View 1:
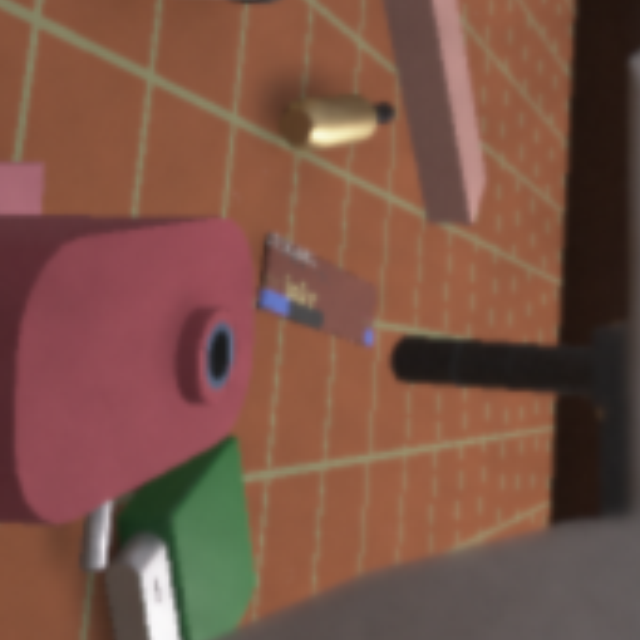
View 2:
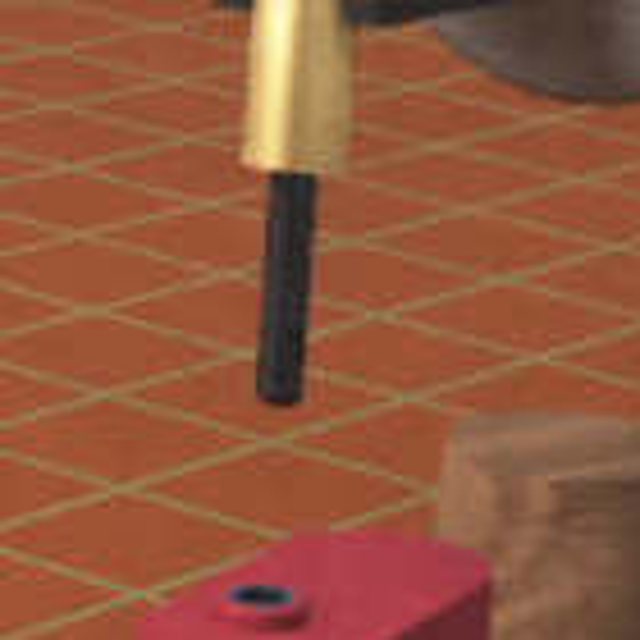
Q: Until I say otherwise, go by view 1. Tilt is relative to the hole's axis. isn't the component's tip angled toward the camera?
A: no
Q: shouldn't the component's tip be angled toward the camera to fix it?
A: yes
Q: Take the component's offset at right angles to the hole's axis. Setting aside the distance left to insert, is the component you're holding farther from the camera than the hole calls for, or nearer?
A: Nearer
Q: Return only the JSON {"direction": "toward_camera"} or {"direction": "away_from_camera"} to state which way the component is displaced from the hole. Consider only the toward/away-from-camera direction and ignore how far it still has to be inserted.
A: {"direction": "toward_camera"}
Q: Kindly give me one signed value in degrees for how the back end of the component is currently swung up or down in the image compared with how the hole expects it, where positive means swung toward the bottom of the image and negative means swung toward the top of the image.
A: +3.1°
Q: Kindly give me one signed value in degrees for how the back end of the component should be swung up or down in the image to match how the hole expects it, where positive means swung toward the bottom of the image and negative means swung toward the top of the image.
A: -3.1°
